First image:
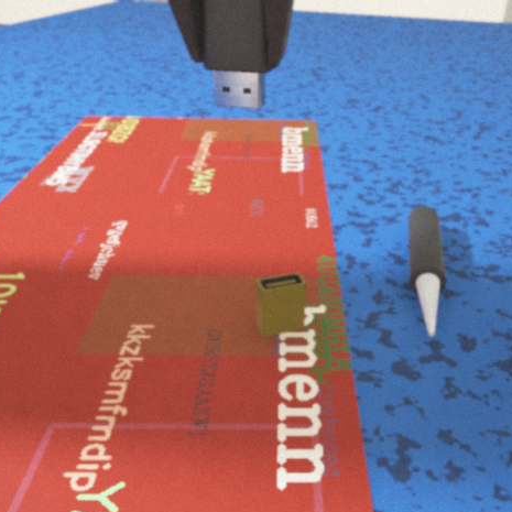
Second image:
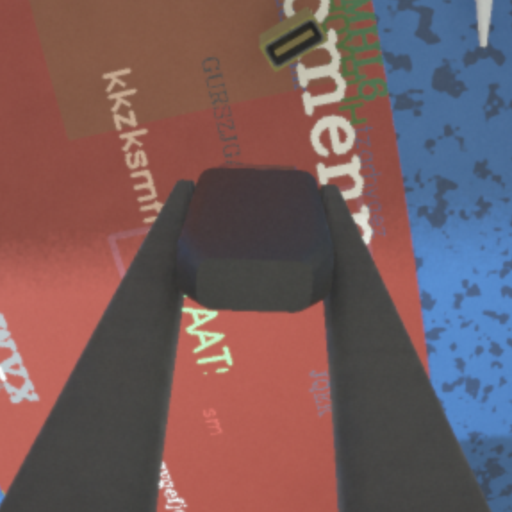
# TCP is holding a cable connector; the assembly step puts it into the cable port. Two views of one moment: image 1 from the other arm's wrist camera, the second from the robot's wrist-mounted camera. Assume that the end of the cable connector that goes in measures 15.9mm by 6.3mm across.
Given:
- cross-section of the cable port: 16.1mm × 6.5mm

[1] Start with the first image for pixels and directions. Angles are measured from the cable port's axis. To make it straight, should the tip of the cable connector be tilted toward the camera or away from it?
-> The tip should be tilted 3° away from the camera.

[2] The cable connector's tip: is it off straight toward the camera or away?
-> Toward, by 3°.

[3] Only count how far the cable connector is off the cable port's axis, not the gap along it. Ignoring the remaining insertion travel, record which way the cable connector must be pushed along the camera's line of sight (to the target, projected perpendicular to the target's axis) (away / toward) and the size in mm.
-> Away, 12 mm

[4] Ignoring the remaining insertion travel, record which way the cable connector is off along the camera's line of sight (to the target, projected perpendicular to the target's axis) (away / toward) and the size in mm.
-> Toward, 12 mm

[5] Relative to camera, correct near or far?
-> Far

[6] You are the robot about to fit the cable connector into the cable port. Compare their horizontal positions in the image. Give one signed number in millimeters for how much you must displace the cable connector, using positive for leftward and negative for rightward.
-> -15 mm

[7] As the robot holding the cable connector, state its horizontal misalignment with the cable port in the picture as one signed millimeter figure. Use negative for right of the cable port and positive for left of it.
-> +15 mm

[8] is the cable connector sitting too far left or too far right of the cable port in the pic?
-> too far left
